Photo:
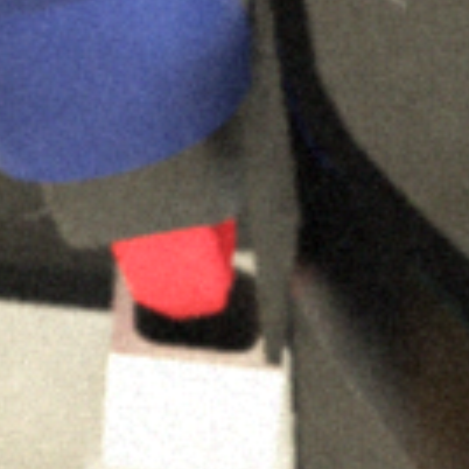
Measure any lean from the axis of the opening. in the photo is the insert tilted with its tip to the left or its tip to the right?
right
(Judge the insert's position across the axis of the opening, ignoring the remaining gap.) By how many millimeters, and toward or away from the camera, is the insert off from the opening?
4.1 mm toward the camera.
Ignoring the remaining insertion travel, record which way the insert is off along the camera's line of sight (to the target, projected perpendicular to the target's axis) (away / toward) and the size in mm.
Toward, 4.1 mm
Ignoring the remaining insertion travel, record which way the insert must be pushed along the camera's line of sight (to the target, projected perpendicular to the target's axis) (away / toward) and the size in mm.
Away, 4.1 mm
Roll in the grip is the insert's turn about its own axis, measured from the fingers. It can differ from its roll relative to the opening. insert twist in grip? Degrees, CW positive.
+5°
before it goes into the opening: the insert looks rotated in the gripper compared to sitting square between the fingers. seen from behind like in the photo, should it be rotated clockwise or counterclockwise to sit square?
counterclockwise
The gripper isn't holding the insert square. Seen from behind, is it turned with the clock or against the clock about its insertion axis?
It's turned with the clock.
